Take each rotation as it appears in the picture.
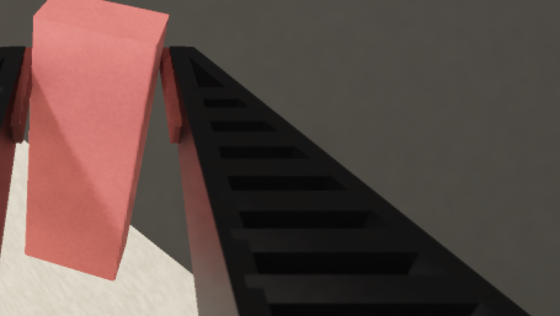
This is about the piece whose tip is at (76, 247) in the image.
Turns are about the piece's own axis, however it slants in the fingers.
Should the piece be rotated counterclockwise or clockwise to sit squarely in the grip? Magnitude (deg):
counterclockwise, 16°
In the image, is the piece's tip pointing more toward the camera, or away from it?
away
